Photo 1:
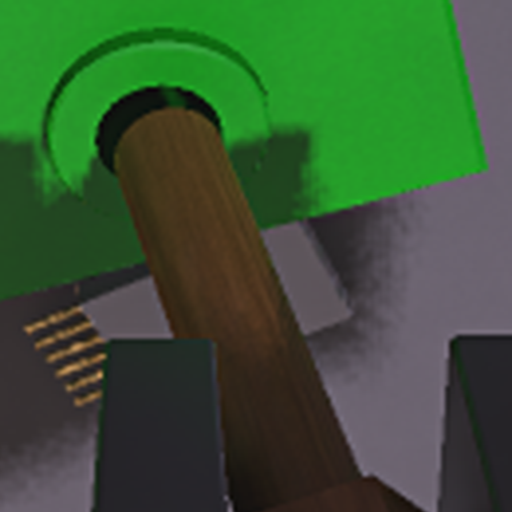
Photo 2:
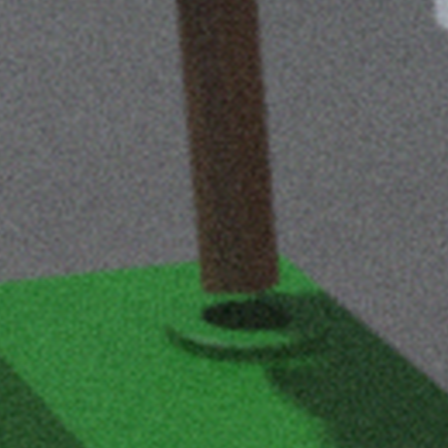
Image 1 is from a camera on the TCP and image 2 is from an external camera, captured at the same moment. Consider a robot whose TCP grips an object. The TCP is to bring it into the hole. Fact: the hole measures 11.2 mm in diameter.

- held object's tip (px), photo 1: x=168, y=156
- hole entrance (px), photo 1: x=158, y=137
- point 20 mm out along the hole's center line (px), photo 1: x=179, y=287
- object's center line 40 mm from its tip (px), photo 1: x=275, y=437
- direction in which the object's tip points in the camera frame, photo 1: [-0.18, -0.62, 0.77]
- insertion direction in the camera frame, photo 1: [-0.07, -0.71, 0.70]
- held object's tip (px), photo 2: x=240, y=285
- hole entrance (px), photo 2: x=246, y=315
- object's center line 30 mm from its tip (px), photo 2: x=219, y=35
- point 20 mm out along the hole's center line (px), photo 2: x=252, y=155
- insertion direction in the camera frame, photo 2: [0.01, 0.90, 0.44]
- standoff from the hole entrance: 3.7 mm
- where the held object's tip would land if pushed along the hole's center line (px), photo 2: x=239, y=314
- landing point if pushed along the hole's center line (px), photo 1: x=164, y=130
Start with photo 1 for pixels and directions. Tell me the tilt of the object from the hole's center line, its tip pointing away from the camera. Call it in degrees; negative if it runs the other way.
5
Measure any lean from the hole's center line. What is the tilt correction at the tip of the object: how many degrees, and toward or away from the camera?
5° toward the camera
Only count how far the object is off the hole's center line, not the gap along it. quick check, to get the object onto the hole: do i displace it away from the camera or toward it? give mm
away from the camera, 0.7 mm
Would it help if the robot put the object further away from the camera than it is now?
Yes
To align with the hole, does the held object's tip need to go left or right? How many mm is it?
left, 0.6 mm
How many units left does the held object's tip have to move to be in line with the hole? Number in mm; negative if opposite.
0.6
